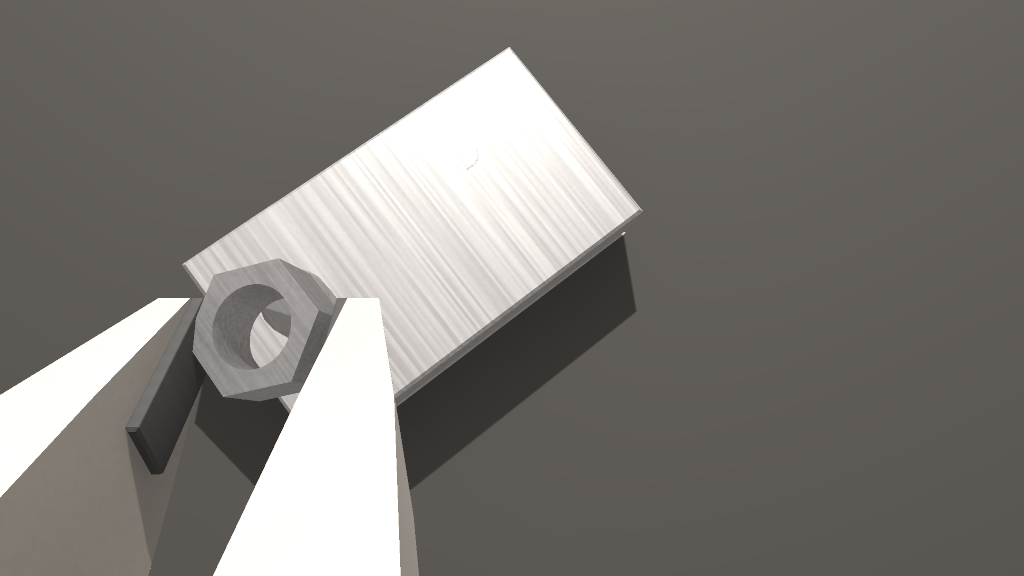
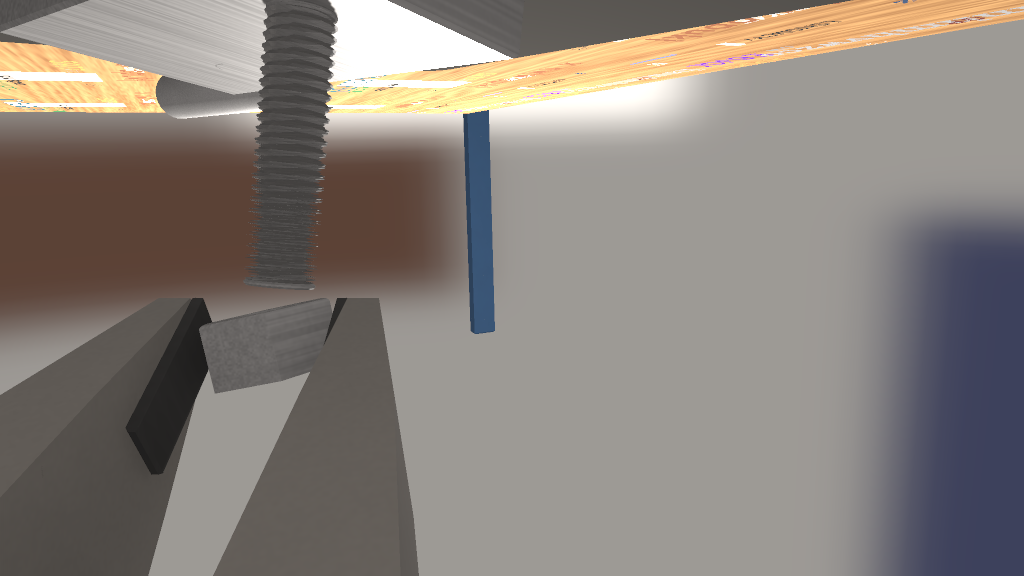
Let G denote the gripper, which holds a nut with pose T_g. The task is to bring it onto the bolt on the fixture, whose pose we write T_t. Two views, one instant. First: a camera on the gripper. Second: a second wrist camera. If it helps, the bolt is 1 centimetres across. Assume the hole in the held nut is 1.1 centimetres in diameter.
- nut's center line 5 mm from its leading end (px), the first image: x=266, y=331
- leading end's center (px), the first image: x=285, y=336
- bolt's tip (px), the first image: x=294, y=301
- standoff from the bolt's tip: 3 mm
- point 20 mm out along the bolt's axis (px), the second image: x=268, y=427
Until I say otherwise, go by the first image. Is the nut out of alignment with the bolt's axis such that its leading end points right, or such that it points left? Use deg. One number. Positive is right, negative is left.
18
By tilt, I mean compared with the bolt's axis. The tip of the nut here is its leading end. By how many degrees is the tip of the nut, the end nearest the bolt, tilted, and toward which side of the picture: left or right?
18° to the right
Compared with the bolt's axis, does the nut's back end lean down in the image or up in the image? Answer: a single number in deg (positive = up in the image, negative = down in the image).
2
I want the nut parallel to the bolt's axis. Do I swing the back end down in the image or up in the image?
down
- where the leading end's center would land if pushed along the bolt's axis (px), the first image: x=290, y=339
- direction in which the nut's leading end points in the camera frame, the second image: [-0.21, -0.98, -0.06]
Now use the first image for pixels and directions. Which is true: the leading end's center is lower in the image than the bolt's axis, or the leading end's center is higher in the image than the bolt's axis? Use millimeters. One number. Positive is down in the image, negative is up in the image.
6
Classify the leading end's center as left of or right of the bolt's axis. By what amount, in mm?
0 mm
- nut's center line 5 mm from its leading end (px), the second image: x=274, y=347
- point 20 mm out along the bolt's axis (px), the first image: x=258, y=270
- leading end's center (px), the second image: x=265, y=311
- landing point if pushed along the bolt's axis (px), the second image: x=267, y=288
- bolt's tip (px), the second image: x=279, y=286
